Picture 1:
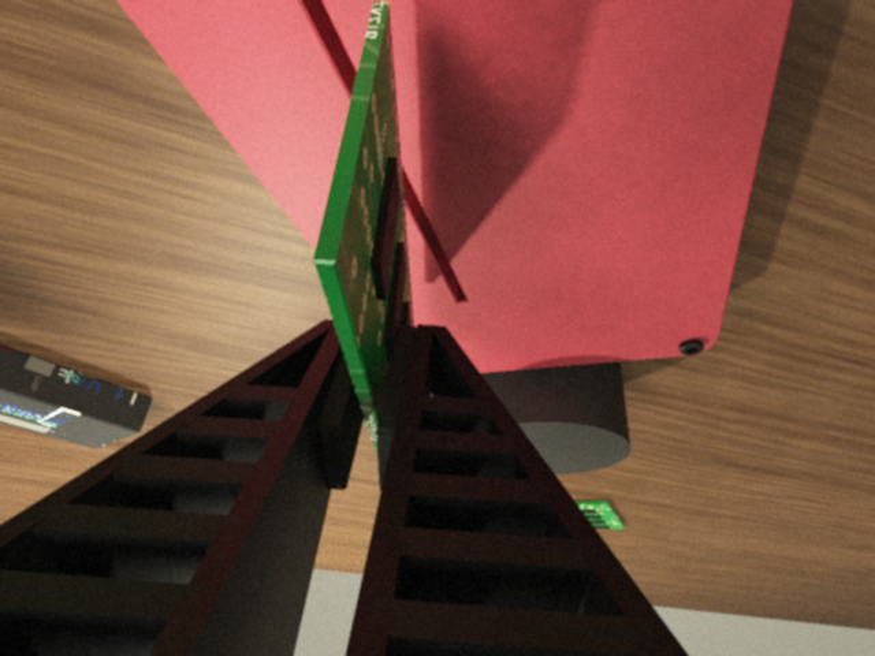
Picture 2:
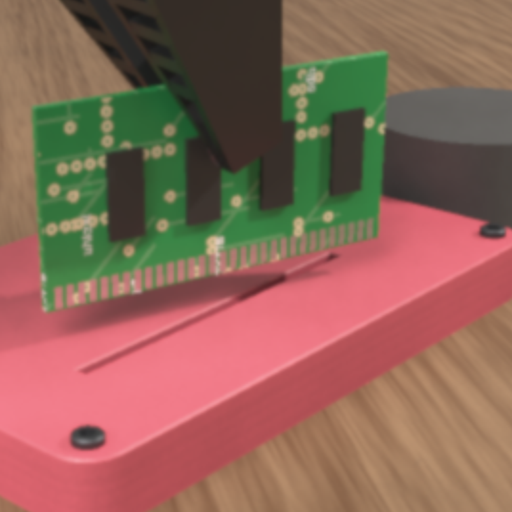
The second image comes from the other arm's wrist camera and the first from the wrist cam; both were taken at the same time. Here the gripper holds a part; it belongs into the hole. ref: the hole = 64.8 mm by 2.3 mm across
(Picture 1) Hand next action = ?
Twist the part 18 degrees counterclockwise, as seen from its back end. Then guide it straight in.
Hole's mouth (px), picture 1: (405, 189)
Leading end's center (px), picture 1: (401, 220)
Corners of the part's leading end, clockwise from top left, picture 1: (374, 11), (390, 12), (414, 326), (406, 325)
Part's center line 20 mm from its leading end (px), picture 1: (386, 334)
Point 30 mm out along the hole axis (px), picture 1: (383, 358)
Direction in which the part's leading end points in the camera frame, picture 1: [0.07, -0.86, 0.51]
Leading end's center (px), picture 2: (220, 272)
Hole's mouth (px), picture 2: (219, 307)
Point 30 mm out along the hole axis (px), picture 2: (220, 135)
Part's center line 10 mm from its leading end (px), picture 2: (220, 215)
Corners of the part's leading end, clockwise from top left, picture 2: (49, 308), (367, 236), (373, 239), (53, 312)
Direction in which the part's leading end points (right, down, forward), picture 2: [0.02, 0.91, 0.41]
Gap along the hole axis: 0.0064 m
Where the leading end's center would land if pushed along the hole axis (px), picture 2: (219, 307)
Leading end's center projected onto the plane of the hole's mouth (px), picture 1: (405, 189)

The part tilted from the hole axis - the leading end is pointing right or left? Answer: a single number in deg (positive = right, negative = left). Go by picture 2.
0

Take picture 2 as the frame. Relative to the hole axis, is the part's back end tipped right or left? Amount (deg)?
0 degrees
